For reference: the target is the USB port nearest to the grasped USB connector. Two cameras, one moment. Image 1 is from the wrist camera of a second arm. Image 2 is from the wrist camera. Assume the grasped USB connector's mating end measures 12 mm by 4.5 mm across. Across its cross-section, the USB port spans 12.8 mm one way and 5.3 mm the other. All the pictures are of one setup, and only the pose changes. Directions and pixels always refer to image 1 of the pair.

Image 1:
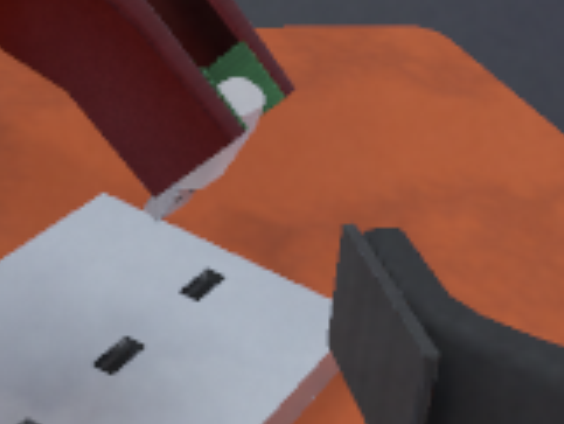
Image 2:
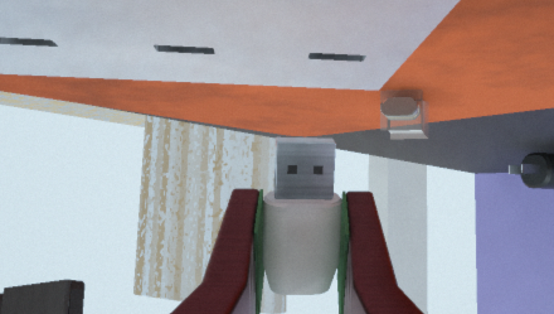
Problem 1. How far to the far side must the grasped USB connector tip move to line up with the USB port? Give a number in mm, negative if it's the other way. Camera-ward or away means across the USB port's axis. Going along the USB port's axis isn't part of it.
3
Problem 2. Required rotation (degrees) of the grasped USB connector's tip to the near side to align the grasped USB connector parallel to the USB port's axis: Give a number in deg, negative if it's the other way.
8
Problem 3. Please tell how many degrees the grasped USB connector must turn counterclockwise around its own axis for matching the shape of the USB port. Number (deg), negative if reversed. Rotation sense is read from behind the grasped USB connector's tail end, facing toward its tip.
2
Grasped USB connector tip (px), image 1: (165, 205)

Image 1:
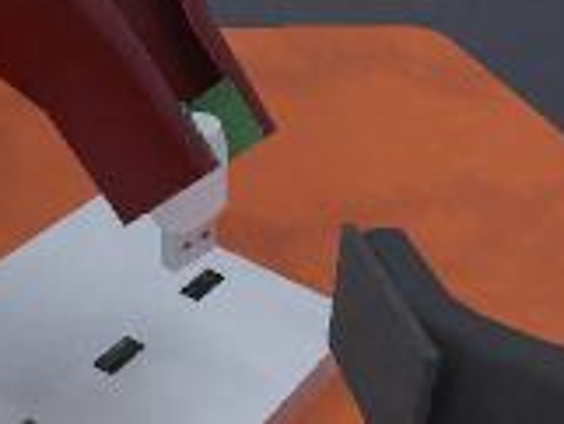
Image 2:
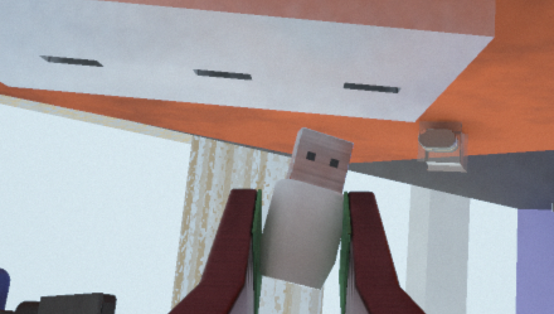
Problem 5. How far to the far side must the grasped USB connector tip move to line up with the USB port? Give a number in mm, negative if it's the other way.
8
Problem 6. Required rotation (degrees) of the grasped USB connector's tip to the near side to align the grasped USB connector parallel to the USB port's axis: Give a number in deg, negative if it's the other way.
6
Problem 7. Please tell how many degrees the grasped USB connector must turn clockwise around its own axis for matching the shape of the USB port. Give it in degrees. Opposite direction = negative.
-13
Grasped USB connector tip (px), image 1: (187, 257)

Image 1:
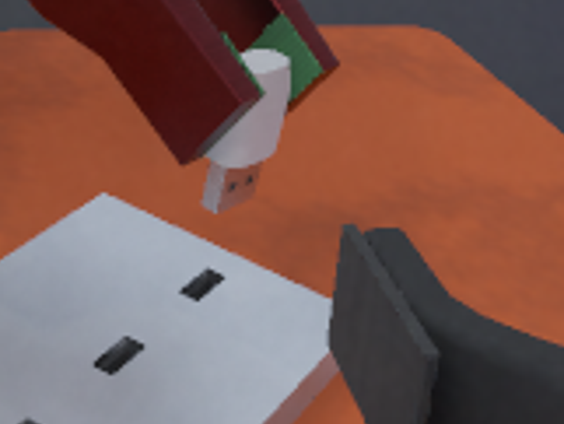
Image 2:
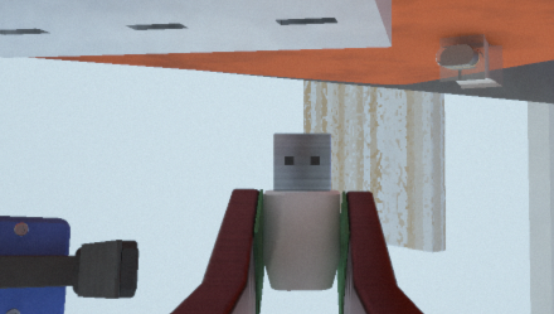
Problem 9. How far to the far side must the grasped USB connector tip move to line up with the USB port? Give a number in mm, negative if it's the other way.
2
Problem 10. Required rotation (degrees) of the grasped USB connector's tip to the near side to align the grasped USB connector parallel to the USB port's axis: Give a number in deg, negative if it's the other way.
0
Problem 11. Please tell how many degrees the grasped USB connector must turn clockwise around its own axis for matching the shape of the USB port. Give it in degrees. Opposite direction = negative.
-12
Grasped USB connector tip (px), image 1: (227, 201)
